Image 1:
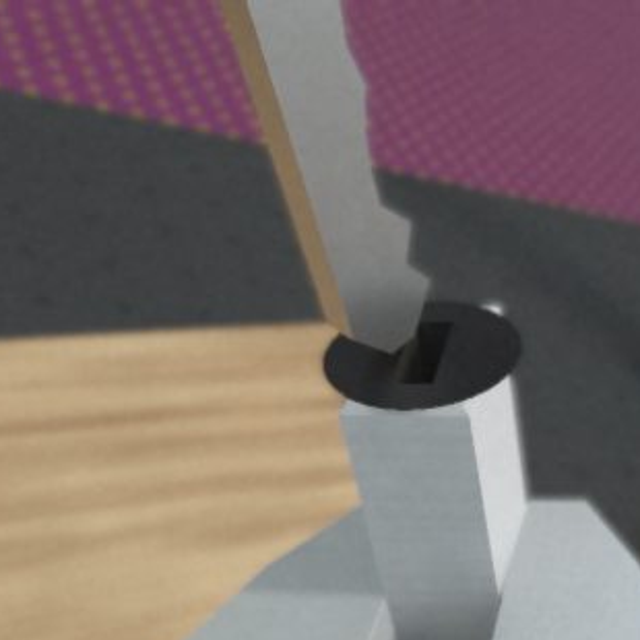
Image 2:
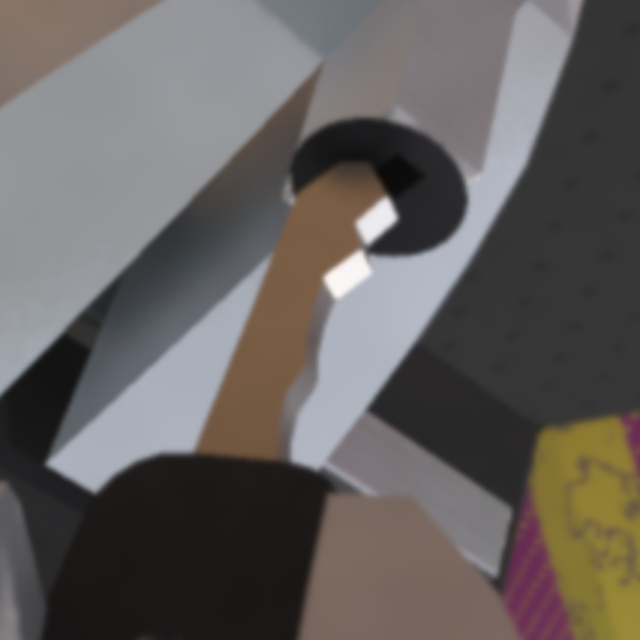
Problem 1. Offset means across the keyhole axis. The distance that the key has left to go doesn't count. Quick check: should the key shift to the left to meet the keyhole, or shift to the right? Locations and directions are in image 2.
It should shift to the right.
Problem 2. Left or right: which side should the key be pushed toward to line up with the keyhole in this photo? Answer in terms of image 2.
right
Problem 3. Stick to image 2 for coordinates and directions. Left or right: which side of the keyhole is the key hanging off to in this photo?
left
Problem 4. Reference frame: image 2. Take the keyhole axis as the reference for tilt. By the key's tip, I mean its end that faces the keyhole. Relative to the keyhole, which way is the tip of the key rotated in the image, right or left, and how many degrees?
Right, 4.8 degrees
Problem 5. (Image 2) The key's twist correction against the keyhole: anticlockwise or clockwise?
The twist correction is anticlockwise.
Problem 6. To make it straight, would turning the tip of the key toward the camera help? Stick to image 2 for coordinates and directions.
No
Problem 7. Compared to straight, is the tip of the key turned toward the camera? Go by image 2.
Yes
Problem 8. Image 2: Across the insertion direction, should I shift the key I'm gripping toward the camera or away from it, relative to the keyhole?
I should shift it away from the camera.
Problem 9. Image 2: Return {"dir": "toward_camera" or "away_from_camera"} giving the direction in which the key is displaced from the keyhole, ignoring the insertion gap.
{"dir": "toward_camera"}
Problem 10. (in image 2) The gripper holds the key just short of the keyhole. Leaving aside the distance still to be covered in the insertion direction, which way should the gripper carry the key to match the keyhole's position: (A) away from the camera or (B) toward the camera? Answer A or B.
A
